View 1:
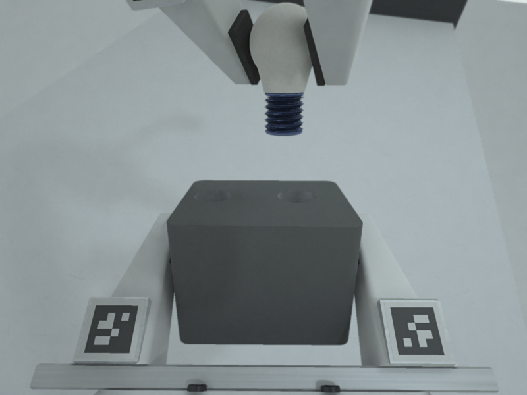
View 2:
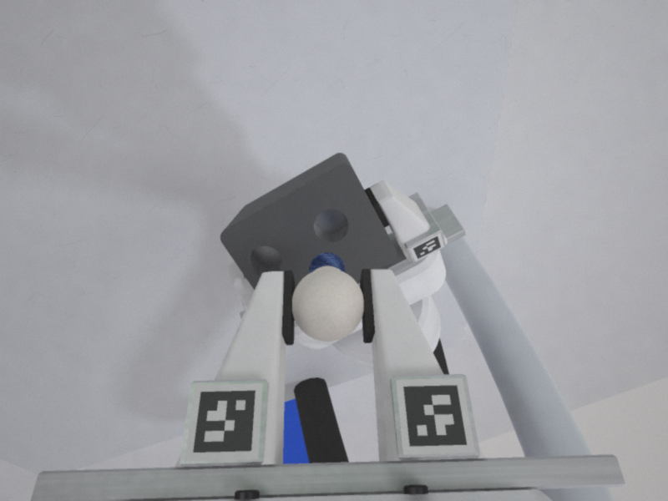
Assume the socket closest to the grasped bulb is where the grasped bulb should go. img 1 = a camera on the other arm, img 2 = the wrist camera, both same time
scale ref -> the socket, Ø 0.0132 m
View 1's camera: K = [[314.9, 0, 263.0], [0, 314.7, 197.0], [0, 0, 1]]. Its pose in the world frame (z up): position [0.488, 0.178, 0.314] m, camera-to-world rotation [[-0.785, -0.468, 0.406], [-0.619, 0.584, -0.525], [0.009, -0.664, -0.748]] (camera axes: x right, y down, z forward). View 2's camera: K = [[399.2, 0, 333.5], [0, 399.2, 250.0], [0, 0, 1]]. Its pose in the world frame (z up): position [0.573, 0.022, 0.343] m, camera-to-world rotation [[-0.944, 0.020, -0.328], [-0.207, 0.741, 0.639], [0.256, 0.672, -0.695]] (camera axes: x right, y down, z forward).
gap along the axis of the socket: 23 mm
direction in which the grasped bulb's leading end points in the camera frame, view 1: [0.01, 0.93, 0.38]
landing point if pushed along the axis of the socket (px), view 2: [326, 246]
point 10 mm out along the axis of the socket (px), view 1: [297, 168]
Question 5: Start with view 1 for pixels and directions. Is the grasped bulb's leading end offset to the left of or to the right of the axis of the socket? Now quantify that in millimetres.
left, 5 mm
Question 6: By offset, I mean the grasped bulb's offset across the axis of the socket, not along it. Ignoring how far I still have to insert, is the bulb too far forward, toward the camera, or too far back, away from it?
It's too far forward.
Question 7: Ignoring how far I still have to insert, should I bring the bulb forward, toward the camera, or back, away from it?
I should bring it back.
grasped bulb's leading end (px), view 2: [327, 268]
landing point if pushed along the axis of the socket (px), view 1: [281, 202]
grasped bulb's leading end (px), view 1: [283, 132]
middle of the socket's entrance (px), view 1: [296, 196]
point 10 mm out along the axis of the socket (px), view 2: [331, 233]
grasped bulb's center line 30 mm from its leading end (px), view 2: [328, 314]
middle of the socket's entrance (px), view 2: [331, 226]
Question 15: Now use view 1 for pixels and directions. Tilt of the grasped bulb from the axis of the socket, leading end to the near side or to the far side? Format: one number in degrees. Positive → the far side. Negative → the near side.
2
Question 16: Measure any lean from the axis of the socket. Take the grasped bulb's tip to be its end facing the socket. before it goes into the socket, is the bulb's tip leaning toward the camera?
no
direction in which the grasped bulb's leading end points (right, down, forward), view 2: [-0.03, -0.36, 0.93]
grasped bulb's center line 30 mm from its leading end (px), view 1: [285, 22]
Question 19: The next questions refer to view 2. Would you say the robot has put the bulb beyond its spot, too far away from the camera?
Yes
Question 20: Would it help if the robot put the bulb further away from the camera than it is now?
No
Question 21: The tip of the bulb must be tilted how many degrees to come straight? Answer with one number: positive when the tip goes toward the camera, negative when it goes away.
-2°
